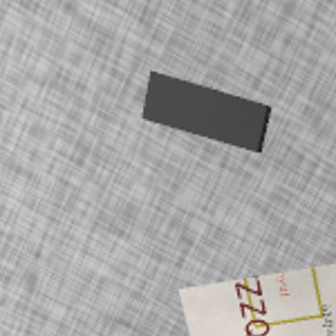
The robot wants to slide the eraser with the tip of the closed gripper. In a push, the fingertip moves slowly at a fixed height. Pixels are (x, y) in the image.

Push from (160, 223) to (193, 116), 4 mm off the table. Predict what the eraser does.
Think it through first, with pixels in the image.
In the image, it goes mostly up.
The center of mass is at (207, 112).
The push's line passes left of the center of mass.
Pushing up, left of the center of mass, turns it clockwise.
Answer: It slides, and turns clockwise by about 15° (seen from above).
